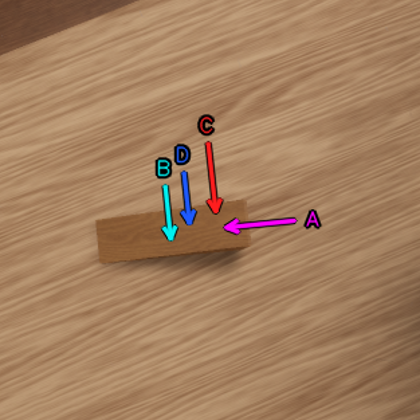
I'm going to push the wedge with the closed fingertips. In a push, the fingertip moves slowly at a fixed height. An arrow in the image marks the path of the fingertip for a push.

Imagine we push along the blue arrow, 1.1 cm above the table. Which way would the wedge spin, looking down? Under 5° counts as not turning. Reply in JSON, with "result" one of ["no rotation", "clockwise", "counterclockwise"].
{"result": "no rotation"}
